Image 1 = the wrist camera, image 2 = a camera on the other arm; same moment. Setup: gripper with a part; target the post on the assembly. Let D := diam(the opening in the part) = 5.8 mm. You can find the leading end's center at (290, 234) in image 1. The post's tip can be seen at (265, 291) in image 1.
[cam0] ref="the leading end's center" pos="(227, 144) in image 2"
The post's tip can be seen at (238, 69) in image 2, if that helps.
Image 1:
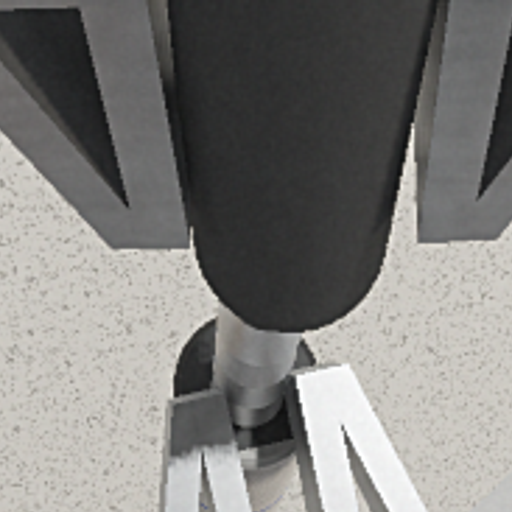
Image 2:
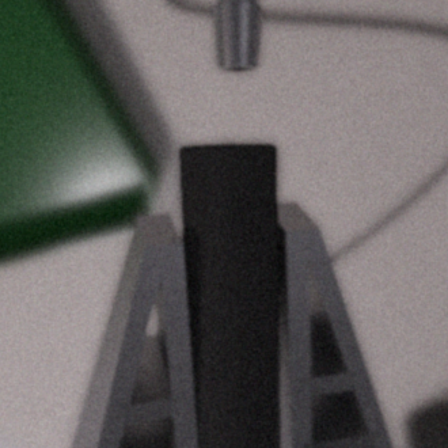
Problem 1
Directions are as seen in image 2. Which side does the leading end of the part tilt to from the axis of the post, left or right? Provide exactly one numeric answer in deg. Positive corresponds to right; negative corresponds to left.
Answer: -1.4
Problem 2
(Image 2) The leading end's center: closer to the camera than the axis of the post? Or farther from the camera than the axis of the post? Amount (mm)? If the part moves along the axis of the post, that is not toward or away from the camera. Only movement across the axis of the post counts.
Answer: Farther, 0.6 mm
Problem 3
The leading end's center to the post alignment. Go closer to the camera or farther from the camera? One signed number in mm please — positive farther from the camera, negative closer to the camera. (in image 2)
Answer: -0.6
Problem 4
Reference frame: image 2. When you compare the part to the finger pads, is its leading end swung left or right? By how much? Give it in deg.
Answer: Right, 2.3°
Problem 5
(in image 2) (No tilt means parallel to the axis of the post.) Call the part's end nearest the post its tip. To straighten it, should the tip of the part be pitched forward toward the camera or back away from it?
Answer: The tip should be pitched back away from the camera.
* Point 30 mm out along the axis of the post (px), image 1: (309, 53)
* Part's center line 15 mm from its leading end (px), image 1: (297, 76)
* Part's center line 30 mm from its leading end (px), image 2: (235, 415)
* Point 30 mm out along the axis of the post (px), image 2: (237, 361)
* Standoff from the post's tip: 7.4 mm
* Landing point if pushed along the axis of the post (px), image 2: (227, 70)
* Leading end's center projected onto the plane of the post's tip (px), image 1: (281, 277)
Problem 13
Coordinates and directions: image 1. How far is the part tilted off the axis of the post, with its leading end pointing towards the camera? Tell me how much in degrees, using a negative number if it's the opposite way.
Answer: 5.0
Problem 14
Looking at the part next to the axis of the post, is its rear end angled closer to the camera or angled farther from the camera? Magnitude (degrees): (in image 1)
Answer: Farther, 5.0°
